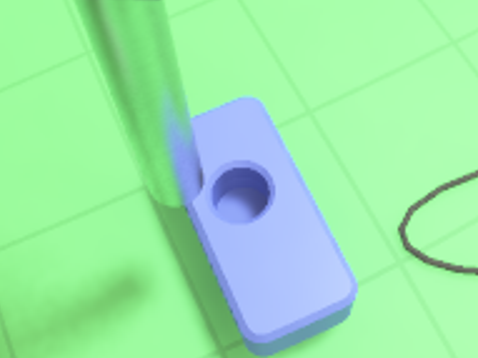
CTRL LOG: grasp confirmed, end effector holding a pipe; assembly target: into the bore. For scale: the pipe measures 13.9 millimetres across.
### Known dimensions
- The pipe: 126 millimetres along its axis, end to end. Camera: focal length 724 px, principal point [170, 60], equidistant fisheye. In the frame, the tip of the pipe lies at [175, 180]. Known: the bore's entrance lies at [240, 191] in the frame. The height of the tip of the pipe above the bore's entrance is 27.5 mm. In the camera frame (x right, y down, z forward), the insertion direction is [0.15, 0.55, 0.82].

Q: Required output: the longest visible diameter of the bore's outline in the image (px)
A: 59 px
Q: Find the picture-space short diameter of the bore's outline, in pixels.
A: 54 px
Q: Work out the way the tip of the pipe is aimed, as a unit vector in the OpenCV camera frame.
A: [0.13, 0.55, 0.83]
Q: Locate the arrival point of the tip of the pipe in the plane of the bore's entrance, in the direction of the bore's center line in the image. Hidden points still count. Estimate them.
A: [190, 219]
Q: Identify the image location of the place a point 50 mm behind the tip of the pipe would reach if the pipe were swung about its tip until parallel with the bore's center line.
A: [137, 70]
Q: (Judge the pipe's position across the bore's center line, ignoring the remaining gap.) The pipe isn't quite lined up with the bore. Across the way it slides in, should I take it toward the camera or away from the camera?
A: away
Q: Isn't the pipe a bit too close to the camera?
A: Yes
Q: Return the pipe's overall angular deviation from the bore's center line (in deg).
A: 1°
